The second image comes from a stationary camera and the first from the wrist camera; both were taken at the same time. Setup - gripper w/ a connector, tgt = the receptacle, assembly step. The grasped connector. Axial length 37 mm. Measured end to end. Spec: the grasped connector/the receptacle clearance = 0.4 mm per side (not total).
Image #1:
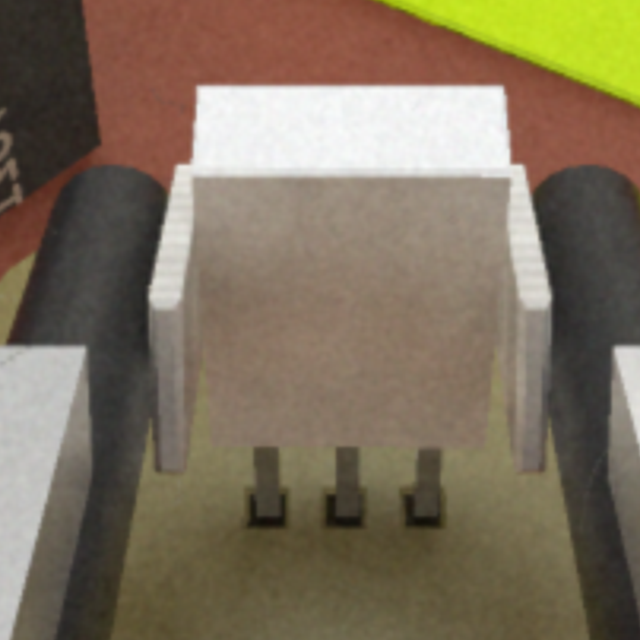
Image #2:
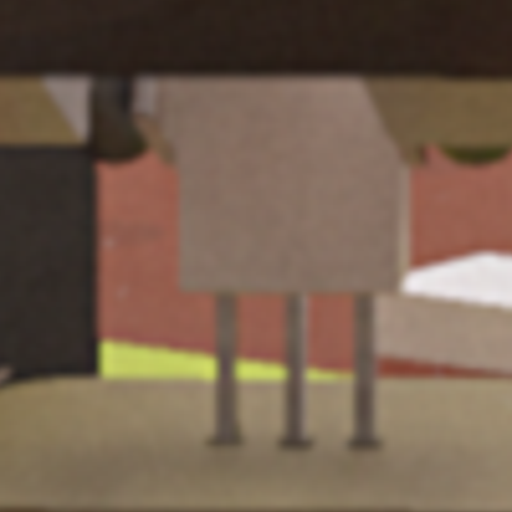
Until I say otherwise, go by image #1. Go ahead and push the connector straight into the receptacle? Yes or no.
Yes. It's lined up and straight, so slide it straight in.
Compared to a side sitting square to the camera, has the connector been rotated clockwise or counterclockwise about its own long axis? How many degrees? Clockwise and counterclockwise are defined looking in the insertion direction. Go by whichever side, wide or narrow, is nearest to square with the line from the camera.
Counterclockwise, 0.5°
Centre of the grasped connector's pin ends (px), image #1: (347, 505)
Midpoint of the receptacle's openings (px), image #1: (345, 507)
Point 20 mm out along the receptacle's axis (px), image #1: (344, 321)
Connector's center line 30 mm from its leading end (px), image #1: (350, 208)
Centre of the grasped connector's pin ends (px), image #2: (296, 439)
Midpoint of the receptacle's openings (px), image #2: (294, 442)
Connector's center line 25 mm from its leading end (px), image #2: (294, 103)
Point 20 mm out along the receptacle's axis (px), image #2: (290, 173)
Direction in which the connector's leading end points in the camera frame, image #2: [0.00, 1.00, 0.08]
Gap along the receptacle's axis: 0.2 mm
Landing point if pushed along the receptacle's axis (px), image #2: (296, 442)
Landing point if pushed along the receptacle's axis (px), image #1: (347, 507)
